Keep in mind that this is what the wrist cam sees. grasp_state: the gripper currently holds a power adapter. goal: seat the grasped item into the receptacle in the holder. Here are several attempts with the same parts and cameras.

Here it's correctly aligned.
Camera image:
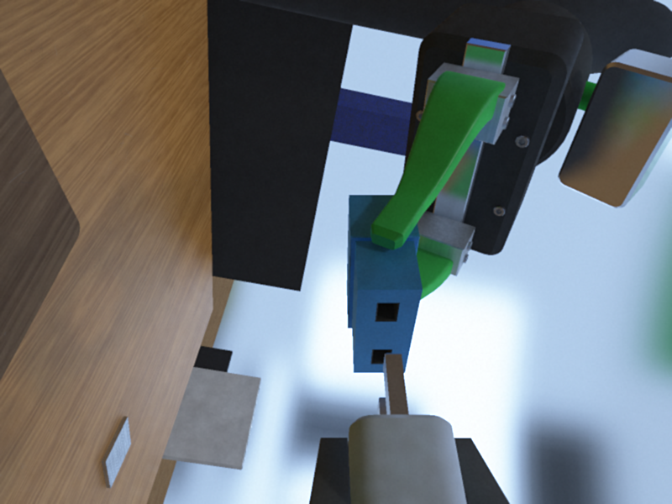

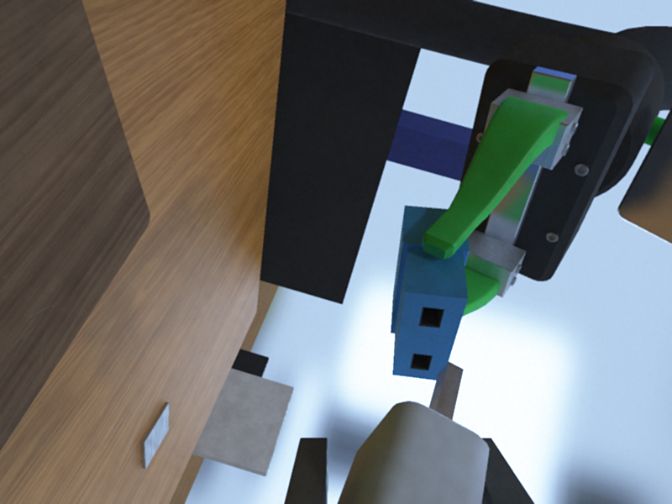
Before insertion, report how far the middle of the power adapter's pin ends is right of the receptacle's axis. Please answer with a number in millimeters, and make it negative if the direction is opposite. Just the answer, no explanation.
1.7

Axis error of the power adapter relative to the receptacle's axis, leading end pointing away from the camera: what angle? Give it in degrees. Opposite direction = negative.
6

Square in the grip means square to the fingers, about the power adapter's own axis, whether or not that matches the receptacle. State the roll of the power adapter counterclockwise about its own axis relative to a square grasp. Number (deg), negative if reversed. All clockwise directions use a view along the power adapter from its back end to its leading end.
-17

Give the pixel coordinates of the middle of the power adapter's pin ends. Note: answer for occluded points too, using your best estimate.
(432, 391)

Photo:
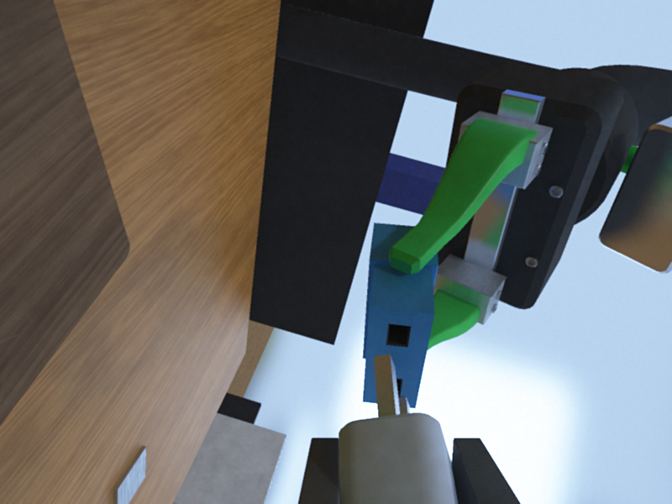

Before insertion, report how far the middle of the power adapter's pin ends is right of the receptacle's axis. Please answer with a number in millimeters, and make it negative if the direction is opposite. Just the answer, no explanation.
-0.2

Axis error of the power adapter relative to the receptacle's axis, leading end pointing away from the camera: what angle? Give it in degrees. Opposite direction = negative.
-8

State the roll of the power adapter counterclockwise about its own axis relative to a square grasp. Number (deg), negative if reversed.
16

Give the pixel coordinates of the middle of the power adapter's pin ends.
(393, 381)

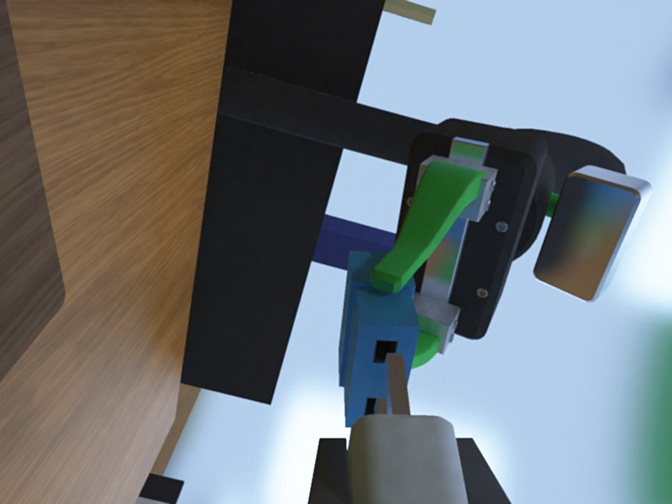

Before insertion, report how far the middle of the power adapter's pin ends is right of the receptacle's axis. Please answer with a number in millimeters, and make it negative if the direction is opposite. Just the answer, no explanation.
2.0

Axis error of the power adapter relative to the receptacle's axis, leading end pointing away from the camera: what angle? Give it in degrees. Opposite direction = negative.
-15

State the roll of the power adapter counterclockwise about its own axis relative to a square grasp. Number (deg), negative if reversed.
-3

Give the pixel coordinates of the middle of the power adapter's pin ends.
(387, 381)

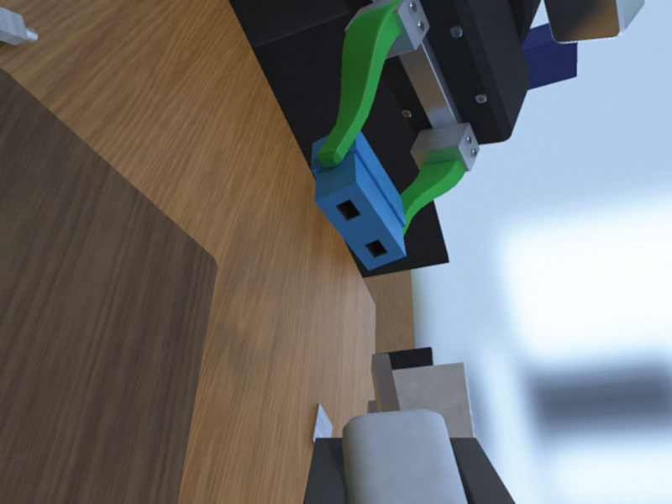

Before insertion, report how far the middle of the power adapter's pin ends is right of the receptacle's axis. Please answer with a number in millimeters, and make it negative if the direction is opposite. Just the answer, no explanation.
1.0

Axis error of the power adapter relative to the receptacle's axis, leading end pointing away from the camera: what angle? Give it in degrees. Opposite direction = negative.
2

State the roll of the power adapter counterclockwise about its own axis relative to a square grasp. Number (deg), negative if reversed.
0

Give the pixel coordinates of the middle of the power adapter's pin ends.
(376, 383)

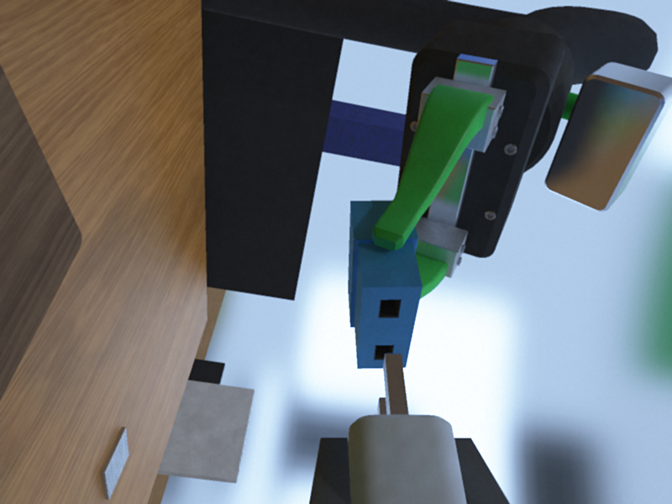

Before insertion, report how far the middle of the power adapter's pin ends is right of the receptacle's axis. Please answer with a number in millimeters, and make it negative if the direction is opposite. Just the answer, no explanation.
-1.3

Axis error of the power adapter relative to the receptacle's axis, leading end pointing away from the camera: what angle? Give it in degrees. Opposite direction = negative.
-1

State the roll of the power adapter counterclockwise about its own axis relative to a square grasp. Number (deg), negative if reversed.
0

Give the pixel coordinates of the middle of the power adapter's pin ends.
(388, 381)

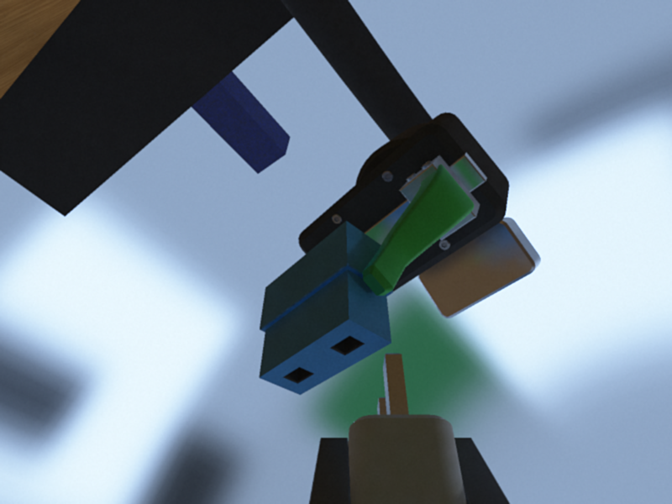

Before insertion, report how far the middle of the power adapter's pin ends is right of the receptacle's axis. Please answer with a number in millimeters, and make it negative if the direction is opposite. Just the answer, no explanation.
18.2

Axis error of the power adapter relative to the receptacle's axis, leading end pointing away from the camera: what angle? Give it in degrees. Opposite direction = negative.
0

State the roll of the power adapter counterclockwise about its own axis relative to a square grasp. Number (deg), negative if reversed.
0

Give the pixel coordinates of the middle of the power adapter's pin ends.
(388, 381)

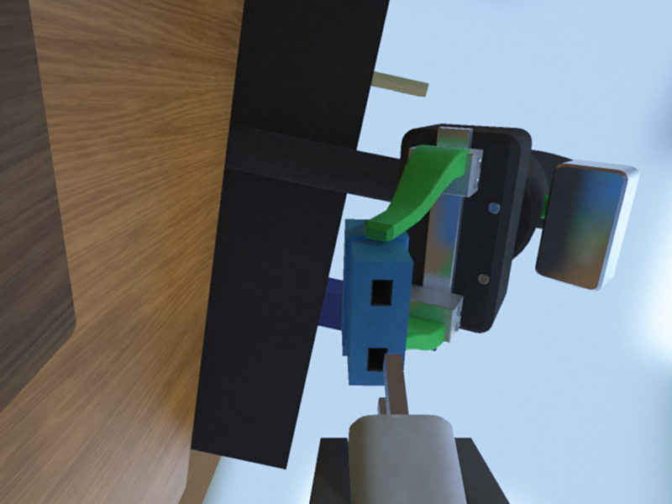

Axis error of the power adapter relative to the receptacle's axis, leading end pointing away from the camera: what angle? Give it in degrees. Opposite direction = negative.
-24

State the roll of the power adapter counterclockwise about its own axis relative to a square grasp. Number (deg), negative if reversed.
0

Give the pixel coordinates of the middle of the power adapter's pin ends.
(388, 381)
